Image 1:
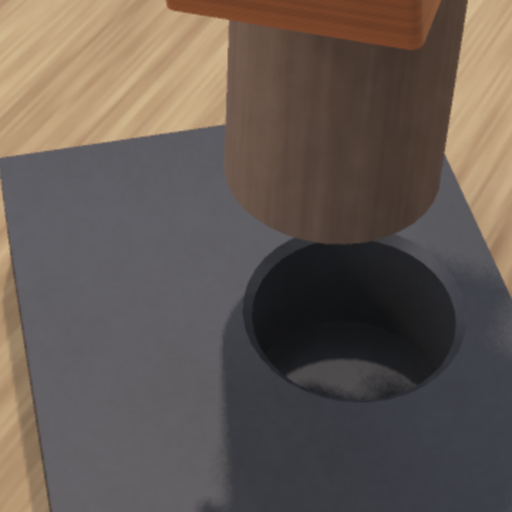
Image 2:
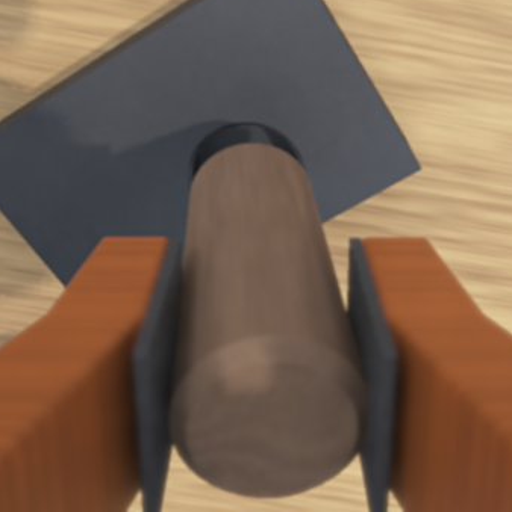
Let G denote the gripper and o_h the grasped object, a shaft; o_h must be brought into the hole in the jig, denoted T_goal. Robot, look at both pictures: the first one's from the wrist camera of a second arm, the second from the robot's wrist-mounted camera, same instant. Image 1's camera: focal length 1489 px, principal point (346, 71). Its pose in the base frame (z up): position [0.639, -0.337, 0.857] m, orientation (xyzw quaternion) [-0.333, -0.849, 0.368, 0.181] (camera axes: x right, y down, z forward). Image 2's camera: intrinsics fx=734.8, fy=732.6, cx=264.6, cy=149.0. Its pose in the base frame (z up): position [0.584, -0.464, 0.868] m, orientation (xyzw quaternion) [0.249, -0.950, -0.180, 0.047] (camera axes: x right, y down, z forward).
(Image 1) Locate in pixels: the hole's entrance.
(354, 309)
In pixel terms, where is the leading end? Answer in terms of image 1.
(331, 180)
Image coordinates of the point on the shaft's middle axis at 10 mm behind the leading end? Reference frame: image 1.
(338, 108)
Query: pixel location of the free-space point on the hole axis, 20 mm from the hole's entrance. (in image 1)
(367, 186)
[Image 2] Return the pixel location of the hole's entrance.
(246, 178)
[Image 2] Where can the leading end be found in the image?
(251, 196)
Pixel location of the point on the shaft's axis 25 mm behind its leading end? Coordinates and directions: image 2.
(257, 263)
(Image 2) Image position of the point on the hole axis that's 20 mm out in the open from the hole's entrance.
(243, 220)
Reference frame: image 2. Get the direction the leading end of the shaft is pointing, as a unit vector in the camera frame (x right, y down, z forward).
[-0.06, -0.36, 0.93]
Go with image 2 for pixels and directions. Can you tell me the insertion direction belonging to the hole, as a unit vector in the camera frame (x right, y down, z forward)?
[0.00, -0.37, 0.93]
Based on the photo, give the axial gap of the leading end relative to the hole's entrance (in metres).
0.0181
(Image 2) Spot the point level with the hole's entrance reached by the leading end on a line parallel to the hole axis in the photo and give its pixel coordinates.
(252, 159)
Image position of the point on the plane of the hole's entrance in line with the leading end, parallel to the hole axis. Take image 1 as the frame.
(322, 291)
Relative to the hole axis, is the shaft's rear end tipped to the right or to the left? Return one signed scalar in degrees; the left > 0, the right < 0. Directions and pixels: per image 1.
0
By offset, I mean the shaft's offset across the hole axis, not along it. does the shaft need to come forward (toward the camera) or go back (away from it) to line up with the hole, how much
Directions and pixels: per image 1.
forward, 2.2 mm
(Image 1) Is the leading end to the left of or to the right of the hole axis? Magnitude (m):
0.0038 m left
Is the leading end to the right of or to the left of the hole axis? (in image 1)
left
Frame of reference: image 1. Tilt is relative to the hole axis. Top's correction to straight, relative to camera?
3° toward the camera.
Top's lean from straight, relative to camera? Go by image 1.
3° away from the camera.
